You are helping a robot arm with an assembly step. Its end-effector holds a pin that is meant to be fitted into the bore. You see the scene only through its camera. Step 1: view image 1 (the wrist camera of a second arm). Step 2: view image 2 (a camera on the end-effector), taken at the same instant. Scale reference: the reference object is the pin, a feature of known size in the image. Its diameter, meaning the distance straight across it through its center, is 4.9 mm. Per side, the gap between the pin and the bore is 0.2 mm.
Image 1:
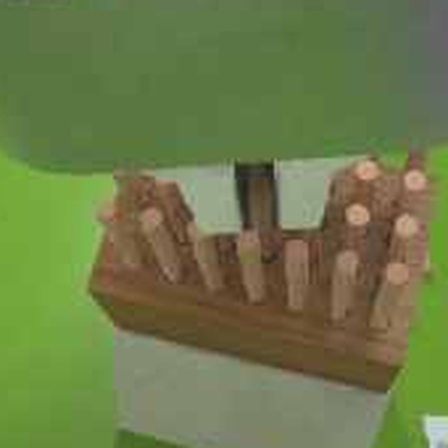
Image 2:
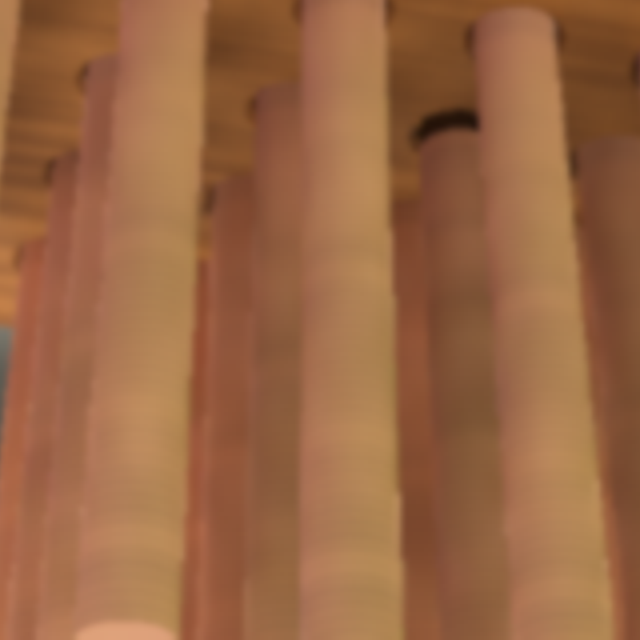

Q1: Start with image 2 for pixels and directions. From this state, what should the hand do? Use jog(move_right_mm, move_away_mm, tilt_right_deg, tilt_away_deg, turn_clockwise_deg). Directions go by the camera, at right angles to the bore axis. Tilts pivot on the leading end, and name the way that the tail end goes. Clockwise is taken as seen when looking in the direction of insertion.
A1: jog(0.0, -0.1, 0, 0, 0)
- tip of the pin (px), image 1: [266, 250]
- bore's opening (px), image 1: [266, 252]
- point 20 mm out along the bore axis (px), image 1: [263, 223]
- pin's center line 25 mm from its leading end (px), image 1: [262, 214]
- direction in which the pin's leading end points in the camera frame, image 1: [0.19, 0.32, 0.93]
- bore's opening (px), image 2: [456, 136]
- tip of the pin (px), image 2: [457, 151]
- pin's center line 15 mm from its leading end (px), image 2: [470, 372]
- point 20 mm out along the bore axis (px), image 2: [474, 436]
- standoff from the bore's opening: 1.1 mm
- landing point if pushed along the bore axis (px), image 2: [456, 137]
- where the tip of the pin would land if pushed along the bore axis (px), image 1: [266, 251]
